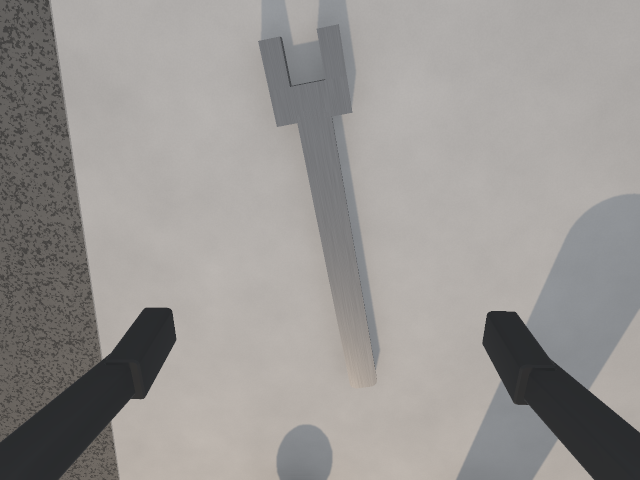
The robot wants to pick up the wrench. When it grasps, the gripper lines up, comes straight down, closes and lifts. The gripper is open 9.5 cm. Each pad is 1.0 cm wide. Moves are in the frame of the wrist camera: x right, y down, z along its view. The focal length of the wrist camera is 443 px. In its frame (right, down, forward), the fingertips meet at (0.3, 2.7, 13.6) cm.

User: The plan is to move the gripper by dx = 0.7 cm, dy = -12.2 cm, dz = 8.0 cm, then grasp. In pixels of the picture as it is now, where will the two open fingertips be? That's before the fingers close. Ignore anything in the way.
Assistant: (243, 43) and (437, 43)

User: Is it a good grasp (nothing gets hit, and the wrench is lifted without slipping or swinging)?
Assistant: No.
